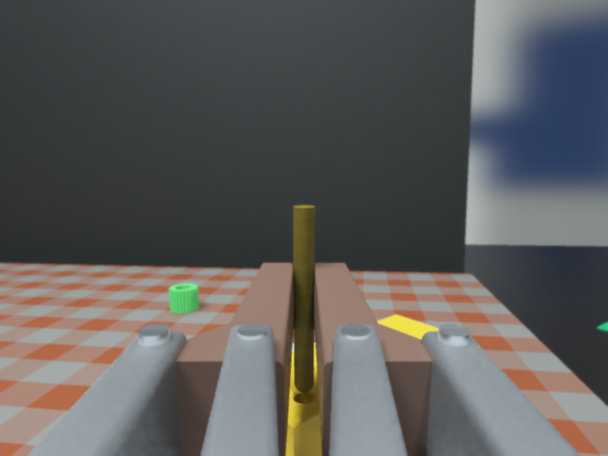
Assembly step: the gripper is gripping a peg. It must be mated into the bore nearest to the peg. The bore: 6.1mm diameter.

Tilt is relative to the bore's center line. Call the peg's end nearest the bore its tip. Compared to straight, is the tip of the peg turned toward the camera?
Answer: No
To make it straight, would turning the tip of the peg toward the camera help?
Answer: Yes
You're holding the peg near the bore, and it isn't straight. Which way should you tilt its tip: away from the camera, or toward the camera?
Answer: toward
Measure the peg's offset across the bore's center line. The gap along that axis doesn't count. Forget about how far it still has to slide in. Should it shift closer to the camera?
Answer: Yes
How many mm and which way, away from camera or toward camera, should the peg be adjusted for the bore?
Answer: 1 mm toward the camera.
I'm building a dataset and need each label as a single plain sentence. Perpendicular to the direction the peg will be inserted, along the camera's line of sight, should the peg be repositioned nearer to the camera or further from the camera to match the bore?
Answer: It should be repositioned nearer to the camera.
